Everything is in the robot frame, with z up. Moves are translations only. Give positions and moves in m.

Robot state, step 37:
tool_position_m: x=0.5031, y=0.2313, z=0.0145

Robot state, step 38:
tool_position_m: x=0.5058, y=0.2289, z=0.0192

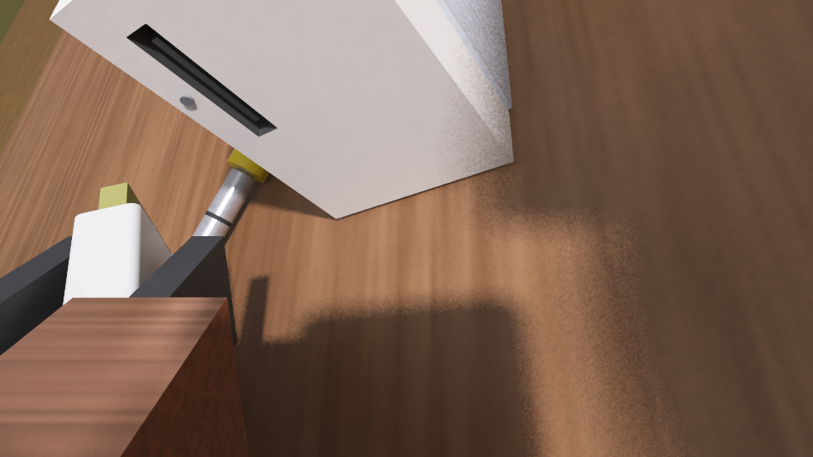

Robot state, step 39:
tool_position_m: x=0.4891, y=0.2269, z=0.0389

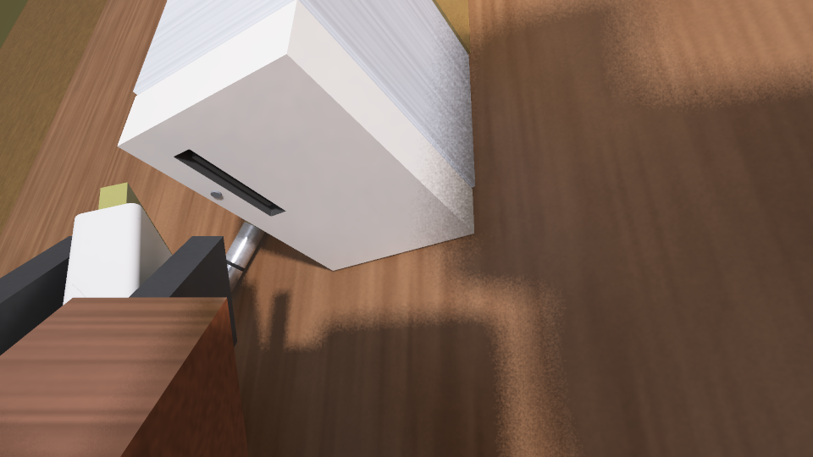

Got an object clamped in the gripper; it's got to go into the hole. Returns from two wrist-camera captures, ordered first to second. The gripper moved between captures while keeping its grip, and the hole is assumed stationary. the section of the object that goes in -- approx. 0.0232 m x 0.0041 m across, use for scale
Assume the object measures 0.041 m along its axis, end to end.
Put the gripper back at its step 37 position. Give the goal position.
x=0.5031, y=0.2313, z=0.0145
